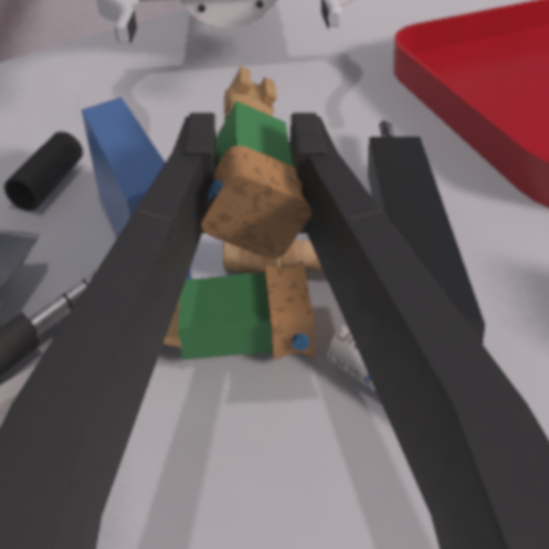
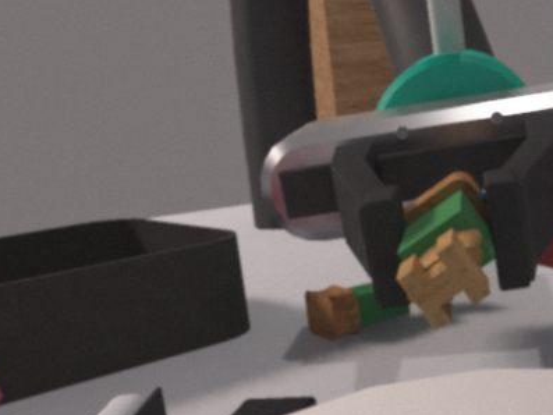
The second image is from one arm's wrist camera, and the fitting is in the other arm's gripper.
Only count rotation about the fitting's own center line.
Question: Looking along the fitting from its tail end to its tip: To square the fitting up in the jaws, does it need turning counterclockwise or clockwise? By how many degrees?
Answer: counterclockwise, 26°

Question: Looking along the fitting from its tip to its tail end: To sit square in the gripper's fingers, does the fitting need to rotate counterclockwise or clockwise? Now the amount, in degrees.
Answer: clockwise, 26°

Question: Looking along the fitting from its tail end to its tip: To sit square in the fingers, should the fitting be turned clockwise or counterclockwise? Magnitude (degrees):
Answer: counterclockwise, 26°

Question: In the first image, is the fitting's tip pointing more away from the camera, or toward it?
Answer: away
